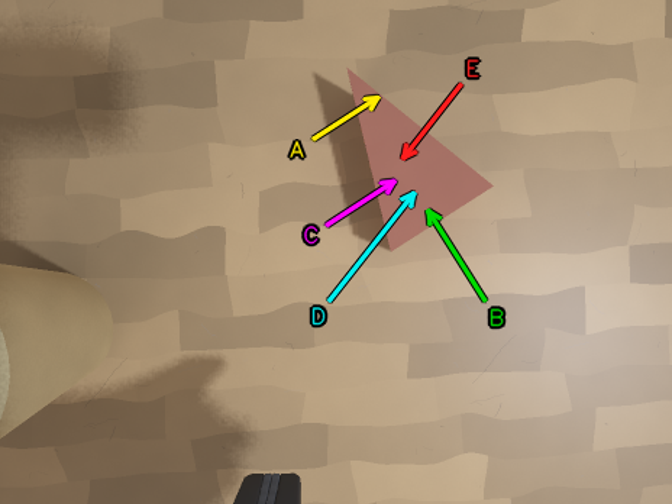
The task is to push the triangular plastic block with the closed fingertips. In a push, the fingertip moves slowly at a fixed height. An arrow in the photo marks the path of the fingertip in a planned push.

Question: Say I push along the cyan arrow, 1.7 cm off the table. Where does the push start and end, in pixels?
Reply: From (329, 300) to (413, 193)

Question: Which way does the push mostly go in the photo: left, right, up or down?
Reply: up

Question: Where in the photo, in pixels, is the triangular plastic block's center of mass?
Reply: (408, 175)

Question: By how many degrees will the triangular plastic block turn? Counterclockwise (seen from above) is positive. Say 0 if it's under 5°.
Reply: 35
